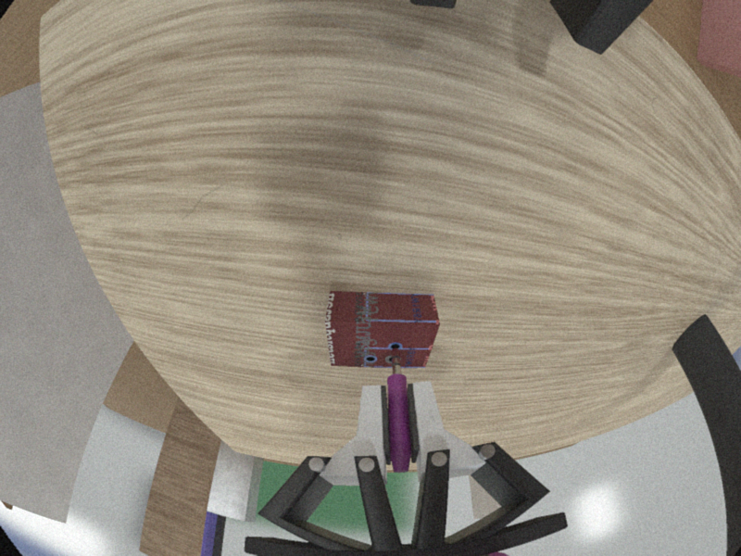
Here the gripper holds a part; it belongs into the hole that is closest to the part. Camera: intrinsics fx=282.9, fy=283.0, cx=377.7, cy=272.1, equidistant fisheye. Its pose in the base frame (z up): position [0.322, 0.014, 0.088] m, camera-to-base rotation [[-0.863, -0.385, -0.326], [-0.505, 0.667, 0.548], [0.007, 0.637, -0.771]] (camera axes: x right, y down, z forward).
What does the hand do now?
It's lined up and straight, so guide it straight in.

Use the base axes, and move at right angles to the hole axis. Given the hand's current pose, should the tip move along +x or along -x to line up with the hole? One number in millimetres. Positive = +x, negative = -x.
0.0

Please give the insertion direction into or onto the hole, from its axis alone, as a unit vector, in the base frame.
[0.00, 0.00, -1.00]

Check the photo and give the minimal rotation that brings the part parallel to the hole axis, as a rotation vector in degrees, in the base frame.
[0, 0, 0]

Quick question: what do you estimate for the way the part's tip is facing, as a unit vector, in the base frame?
[0.00, 0.00, -1.00]
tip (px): (395, 349)
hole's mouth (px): (395, 346)
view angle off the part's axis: 55 deg
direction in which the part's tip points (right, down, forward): [-0.01, -0.64, 0.77]
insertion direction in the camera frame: [-0.01, -0.64, 0.77]
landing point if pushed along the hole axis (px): (395, 346)
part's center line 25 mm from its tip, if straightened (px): (398, 403)
